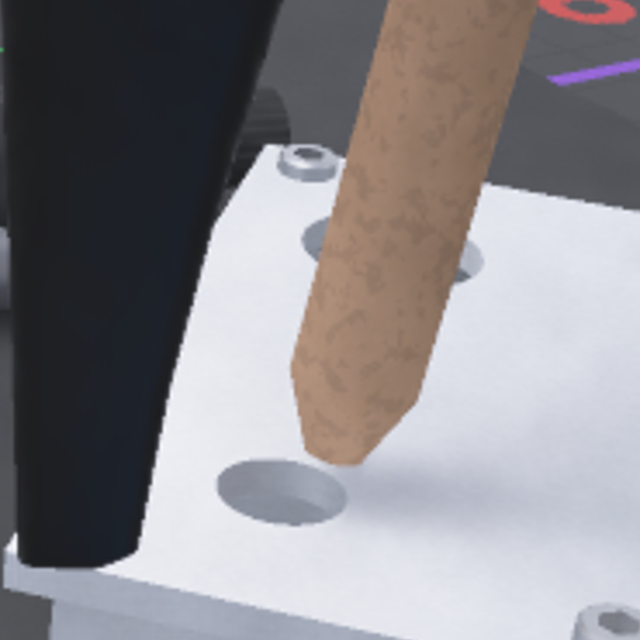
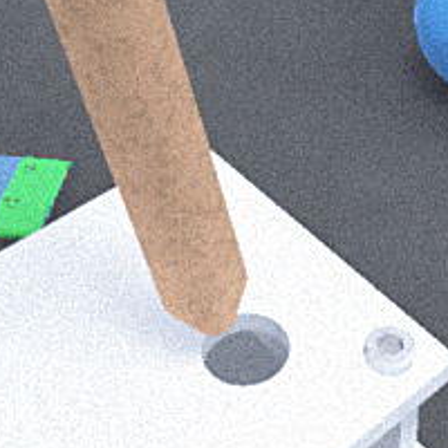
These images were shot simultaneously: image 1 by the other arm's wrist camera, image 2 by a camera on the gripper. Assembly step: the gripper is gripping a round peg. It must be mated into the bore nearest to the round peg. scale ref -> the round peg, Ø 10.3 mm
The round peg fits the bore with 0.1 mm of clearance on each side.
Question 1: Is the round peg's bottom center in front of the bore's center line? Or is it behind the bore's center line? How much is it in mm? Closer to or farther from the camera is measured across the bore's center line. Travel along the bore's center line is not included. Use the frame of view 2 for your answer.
Behind, 1.9 mm
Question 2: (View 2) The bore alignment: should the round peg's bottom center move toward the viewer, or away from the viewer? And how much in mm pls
Toward, 1.9 mm
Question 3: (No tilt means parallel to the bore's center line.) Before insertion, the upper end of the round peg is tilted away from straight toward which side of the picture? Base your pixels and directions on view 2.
Left
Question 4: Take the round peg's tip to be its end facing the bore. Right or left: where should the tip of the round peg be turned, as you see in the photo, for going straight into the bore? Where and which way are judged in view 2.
left
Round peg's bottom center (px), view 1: (333, 453)
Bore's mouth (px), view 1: (281, 491)
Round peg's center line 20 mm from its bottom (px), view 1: (402, 214)
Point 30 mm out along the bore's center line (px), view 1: (334, 134)
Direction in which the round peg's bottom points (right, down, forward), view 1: [-0.21, 0.86, 0.46]
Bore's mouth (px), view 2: (246, 348)
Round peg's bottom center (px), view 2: (216, 319)
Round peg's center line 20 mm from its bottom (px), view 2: (174, 200)
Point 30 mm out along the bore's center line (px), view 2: (233, 160)
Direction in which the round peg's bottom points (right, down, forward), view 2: [0.16, 0.81, 0.56]
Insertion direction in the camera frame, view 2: [0.00, 0.83, 0.55]
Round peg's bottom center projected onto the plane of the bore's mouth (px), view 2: (217, 338)
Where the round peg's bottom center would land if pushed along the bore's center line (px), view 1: (327, 490)
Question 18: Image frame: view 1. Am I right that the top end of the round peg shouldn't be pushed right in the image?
Yes
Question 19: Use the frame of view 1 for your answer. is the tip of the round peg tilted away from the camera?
no
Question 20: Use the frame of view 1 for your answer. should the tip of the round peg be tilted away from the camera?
yes
